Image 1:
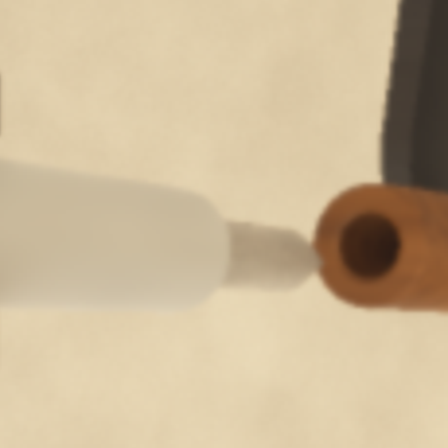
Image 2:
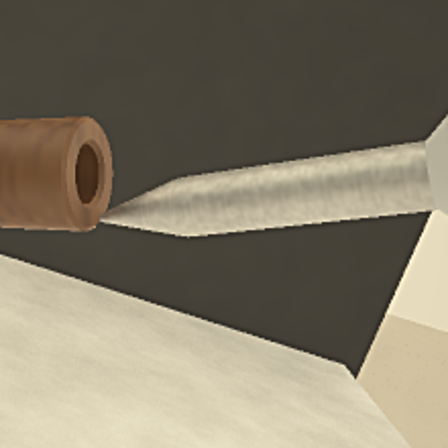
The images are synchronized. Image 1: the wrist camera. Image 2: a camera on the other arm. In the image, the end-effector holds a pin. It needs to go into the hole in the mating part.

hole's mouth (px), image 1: (366, 245)
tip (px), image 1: (318, 263)
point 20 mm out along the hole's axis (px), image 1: (249, 233)
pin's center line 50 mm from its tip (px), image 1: (55, 239)
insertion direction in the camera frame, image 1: [0.70, 0.06, 0.71]
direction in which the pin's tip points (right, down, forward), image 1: [0.58, 0.05, 0.81]
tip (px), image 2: (101, 217)
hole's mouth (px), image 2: (90, 174)
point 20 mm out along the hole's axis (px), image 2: (304, 174)
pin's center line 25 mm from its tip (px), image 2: (371, 183)
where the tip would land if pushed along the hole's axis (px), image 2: (100, 217)
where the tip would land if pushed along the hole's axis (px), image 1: (319, 263)
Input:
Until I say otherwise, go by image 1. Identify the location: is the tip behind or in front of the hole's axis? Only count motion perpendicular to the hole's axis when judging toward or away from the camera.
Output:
behind
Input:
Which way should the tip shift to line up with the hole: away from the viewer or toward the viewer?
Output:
toward
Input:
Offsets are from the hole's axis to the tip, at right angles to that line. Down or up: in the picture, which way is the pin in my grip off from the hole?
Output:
down
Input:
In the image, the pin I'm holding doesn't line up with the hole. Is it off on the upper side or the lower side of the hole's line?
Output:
lower
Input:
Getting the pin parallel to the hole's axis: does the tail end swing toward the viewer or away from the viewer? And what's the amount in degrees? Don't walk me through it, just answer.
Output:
away, 9°
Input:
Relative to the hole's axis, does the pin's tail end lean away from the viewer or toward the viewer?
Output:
toward
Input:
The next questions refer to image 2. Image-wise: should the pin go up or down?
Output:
Up
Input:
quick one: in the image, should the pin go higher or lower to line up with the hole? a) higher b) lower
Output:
a
